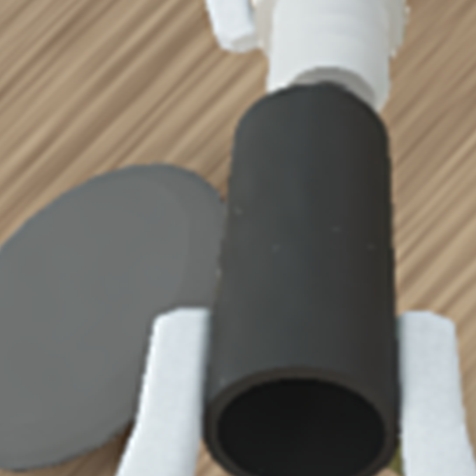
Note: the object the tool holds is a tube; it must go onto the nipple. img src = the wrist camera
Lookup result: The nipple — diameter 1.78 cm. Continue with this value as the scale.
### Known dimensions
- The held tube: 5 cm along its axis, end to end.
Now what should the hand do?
Move the tube 2 mm right and 1 mm away from the camera. Then guide it straight on.

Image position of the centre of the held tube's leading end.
(311, 146)

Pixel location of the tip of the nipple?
(328, 106)

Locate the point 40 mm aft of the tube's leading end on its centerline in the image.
(303, 365)

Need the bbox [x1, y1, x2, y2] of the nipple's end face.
[280, 66, 376, 144]

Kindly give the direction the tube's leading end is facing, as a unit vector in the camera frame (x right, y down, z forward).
[0.03, -0.64, 0.77]

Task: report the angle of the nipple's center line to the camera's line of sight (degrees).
36 deg

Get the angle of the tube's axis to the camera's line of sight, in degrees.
38 deg

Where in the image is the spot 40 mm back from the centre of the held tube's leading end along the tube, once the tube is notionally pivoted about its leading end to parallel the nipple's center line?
(303, 365)

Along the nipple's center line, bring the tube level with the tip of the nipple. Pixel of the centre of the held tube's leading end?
(312, 100)

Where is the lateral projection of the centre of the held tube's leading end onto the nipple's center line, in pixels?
(327, 152)
